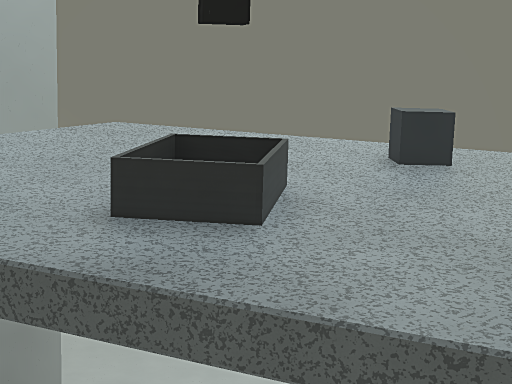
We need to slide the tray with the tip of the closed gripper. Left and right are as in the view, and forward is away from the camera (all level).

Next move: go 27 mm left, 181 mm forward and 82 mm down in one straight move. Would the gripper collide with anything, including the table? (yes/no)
no
